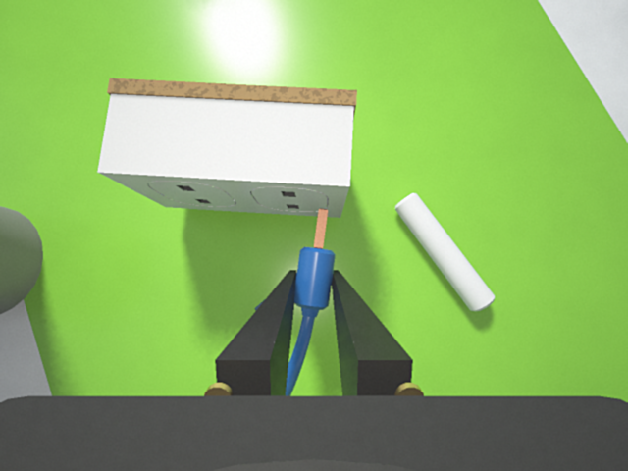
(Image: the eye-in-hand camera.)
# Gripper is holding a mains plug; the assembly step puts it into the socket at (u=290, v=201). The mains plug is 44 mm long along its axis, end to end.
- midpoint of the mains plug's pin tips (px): (323, 212)
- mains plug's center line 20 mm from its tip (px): (317, 253)
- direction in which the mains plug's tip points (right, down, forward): [0.13, -0.99, 0.05]
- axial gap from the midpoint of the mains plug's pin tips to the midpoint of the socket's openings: 2.5 mm
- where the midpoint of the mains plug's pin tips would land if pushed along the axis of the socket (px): (323, 207)
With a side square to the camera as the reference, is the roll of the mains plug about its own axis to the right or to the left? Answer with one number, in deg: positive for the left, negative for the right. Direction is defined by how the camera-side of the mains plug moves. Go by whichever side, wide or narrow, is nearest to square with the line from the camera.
+0.1
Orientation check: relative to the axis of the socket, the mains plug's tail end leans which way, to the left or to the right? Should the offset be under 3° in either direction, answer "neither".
left
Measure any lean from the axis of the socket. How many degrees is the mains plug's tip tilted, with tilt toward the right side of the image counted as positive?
3.7°
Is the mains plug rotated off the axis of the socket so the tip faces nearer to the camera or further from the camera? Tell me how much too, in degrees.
6.0° nearer
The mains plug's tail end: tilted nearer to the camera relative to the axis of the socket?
no
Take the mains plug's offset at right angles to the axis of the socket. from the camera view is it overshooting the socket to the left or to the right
to the right
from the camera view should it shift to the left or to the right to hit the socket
to the left
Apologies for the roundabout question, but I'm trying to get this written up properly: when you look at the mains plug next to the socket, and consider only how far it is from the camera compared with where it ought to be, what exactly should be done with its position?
Move it closer to the camera
